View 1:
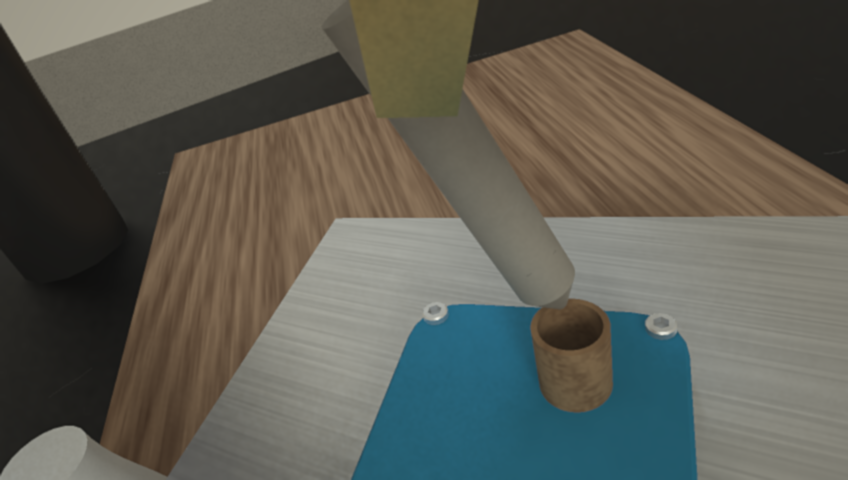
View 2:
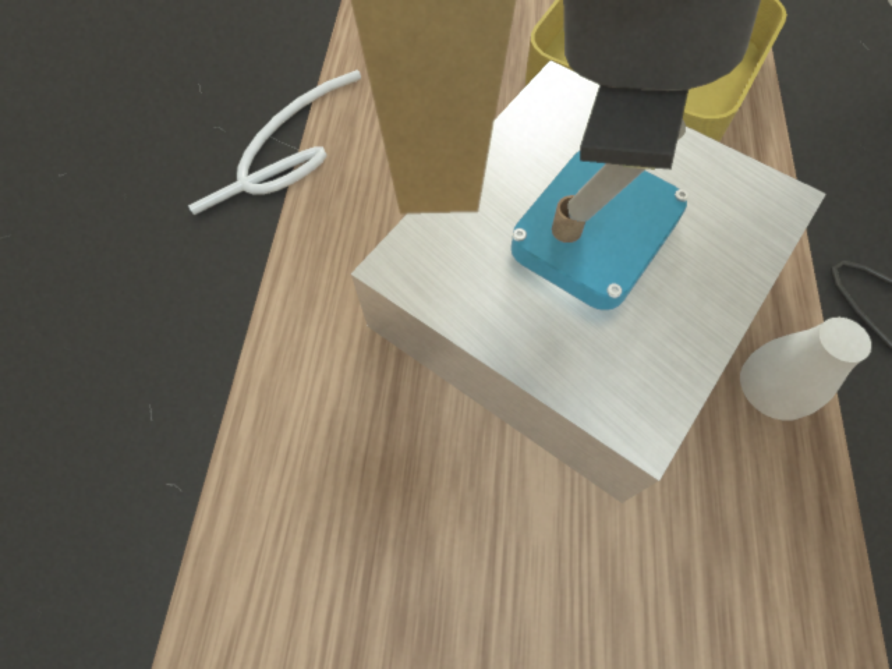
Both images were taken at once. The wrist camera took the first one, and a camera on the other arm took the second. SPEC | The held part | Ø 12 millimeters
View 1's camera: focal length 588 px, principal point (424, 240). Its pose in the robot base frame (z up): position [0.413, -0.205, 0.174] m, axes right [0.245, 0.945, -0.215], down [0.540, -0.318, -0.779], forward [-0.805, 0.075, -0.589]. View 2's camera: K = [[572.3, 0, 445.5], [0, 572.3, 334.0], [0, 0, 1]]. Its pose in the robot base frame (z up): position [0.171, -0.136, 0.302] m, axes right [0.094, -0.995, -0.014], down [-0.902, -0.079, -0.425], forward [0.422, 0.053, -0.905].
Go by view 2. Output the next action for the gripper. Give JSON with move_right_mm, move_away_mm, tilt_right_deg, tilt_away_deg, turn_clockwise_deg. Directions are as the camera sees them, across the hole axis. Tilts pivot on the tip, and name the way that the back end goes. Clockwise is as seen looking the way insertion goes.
{"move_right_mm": -0.5, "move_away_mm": 5.4, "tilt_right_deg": -20, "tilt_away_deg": 1, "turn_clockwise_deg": 0}
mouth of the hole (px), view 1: (569, 325)
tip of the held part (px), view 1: (561, 304)
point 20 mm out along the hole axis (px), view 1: (561, 243)
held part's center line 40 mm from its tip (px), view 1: (457, 151)
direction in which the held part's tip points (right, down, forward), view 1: [0.54, 0.68, 0.51]
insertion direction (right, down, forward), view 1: [0.22, 0.78, 0.59]
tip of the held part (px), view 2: (571, 217)
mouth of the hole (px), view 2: (573, 208)
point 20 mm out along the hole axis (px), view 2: (582, 178)
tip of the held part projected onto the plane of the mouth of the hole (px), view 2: (571, 217)
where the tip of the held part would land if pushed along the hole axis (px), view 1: (561, 306)
